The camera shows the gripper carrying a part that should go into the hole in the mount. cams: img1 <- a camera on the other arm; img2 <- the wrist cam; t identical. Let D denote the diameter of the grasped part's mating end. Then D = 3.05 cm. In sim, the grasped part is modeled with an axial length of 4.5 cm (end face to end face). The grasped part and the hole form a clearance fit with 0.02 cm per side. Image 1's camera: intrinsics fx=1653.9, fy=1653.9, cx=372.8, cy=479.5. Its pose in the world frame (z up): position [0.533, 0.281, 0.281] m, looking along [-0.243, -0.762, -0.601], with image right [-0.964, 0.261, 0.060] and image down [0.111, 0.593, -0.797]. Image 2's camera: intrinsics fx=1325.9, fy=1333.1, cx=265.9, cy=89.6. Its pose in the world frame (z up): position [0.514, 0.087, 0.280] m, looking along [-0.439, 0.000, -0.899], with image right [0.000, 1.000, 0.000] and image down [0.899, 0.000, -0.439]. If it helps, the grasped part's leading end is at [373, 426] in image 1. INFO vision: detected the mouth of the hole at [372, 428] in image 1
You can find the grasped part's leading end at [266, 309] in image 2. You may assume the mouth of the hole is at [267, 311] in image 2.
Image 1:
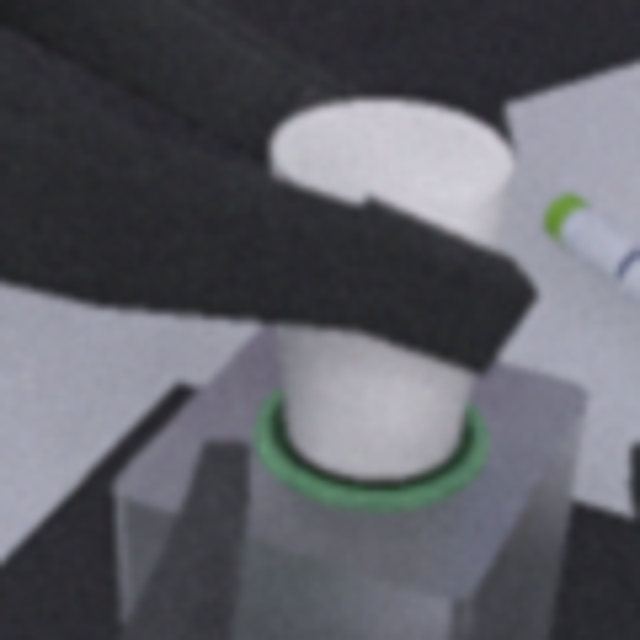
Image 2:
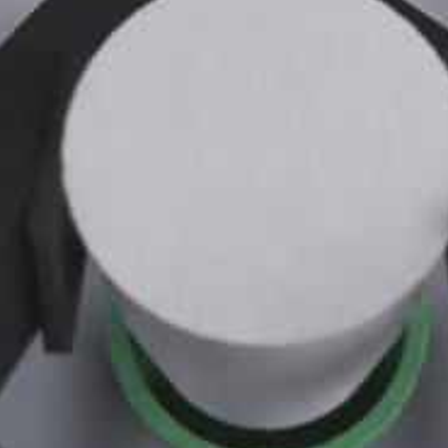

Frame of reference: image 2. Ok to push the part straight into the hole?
Yes. It's lined up and straight, so slide it straight in.
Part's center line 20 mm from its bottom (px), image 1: [381, 312]
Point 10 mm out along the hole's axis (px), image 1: [376, 372]
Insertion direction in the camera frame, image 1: [-0.06, 0.80, 0.60]
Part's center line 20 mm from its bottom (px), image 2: [266, 249]
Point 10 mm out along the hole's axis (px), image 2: [267, 283]
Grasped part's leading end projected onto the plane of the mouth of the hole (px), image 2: [266, 310]
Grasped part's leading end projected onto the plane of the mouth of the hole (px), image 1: [373, 427]
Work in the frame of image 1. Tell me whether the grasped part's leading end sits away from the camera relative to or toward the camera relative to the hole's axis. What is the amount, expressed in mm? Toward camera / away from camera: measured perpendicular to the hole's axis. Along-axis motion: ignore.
0.2 mm away
